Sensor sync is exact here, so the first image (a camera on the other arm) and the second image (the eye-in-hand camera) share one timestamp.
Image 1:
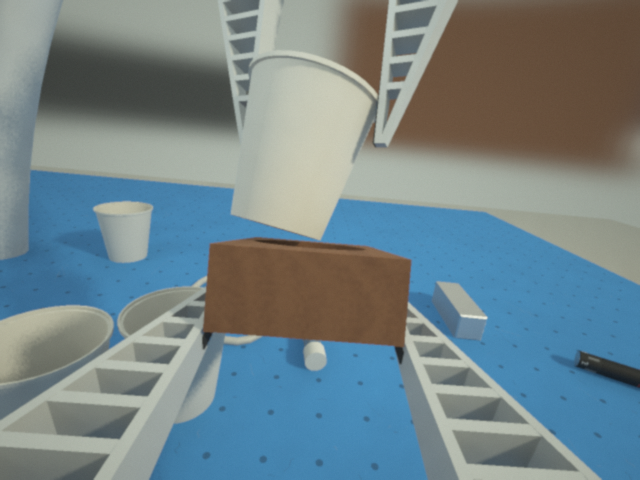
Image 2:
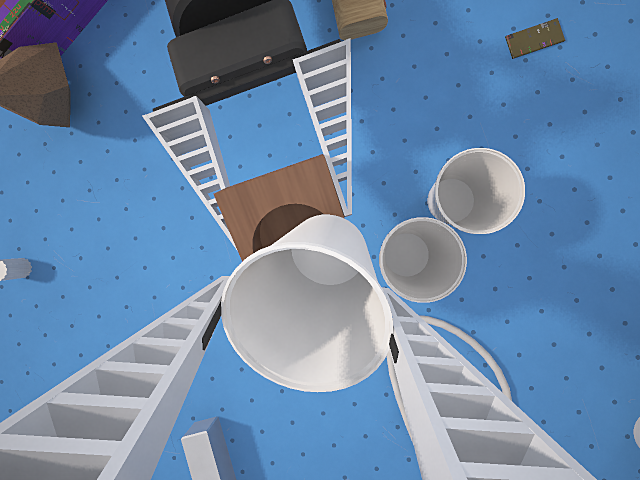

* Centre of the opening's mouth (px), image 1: (310, 244)
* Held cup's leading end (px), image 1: (276, 227)
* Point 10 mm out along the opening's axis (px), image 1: (312, 221)
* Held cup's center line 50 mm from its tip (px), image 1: (307, 121)
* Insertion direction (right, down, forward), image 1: [-0.08, 1.00, 0.01]
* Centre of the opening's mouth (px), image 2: (295, 246)
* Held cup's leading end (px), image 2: (327, 251)
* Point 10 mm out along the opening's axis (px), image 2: (294, 252)
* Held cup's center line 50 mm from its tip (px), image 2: (310, 304)
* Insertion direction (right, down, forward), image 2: [-0.02, -0.26, 0.97]
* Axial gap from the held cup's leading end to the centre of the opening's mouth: 6 mm
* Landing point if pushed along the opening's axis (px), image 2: (327, 248)
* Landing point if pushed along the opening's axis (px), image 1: (275, 241)

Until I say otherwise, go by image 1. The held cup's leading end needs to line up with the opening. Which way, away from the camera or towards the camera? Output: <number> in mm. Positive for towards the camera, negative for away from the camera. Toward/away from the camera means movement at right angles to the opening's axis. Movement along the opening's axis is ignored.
7

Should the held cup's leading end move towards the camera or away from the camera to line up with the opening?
Towards

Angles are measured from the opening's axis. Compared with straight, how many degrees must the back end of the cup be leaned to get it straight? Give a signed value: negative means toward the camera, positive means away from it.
-2°

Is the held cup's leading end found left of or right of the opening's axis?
Left

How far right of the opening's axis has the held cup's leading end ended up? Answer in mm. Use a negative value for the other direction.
-16

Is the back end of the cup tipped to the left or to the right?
right

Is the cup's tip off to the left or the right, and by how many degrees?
The left, 12°

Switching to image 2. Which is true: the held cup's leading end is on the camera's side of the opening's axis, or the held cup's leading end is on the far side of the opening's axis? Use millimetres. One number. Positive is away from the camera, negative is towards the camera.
1

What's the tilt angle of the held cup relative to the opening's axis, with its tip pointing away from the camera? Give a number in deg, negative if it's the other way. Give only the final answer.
-6
